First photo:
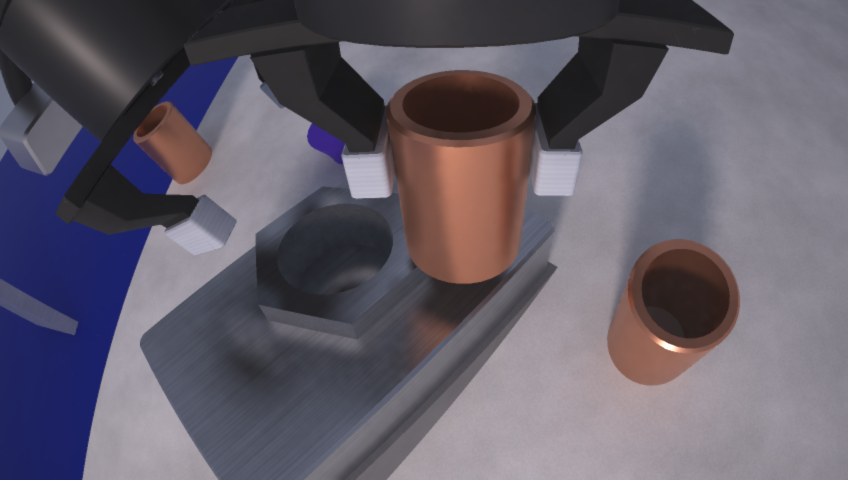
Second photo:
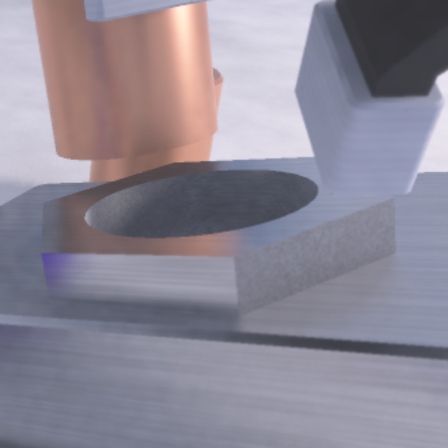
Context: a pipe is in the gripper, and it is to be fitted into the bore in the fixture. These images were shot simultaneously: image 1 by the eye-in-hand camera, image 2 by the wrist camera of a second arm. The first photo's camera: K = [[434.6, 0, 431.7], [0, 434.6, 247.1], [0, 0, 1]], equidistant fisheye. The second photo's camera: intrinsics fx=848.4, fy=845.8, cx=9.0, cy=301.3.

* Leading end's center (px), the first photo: [463, 237]
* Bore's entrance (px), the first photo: [333, 245]
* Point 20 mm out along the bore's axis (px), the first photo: [319, 202]
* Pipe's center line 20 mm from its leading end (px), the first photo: [462, 190]
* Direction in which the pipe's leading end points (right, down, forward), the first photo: [0.06, 0.65, 0.75]
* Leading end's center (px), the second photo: [135, 138]
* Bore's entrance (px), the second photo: [197, 200]
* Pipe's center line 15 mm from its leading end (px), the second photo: [127, 72]
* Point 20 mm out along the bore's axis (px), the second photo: [186, 88]
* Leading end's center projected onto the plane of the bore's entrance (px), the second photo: [138, 157]
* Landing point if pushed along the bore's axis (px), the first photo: [463, 246]
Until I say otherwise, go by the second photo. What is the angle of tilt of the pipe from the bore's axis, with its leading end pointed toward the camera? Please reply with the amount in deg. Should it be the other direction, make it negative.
0
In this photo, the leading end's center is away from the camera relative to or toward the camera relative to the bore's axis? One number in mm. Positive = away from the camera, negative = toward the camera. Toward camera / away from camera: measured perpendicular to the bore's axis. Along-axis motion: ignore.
+42
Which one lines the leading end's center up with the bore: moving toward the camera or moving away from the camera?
Toward
